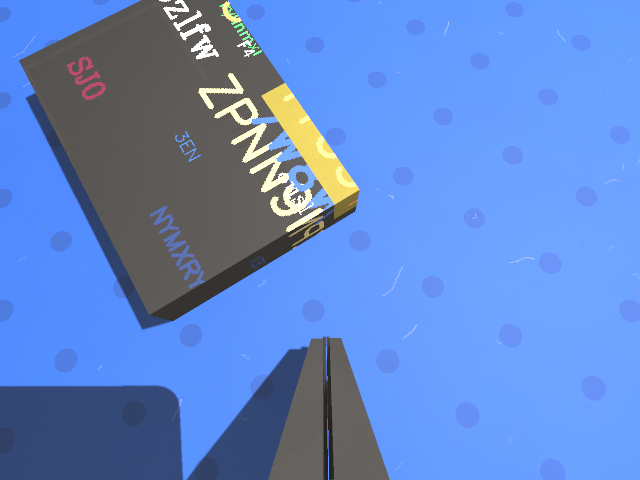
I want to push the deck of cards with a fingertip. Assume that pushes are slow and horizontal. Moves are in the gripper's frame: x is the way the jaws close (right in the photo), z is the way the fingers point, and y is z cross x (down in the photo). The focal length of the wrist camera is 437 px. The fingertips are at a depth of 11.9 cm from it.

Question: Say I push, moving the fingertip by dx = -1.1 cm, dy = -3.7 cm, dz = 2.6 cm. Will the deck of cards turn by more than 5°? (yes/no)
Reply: yes

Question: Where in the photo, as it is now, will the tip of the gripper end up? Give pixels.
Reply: (287, 208)

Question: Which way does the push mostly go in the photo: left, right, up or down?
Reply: up
